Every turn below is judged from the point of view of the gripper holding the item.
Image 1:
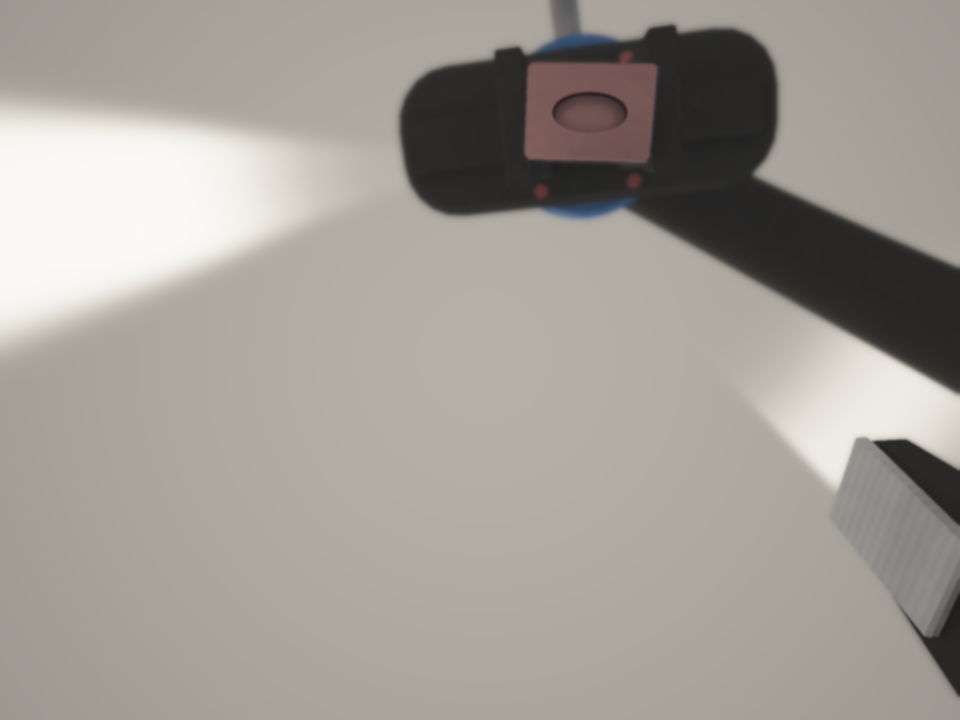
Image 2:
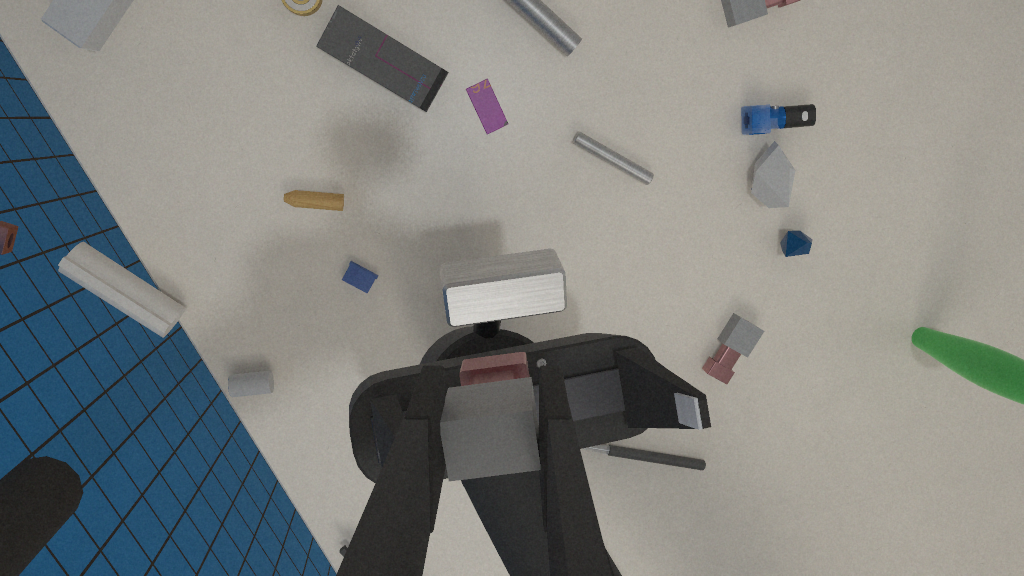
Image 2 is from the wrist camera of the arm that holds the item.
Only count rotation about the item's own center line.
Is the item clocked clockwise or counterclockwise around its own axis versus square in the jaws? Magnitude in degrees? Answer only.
counterclockwise, 8°

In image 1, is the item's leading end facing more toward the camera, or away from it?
toward

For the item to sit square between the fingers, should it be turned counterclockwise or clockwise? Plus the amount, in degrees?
clockwise, 8°
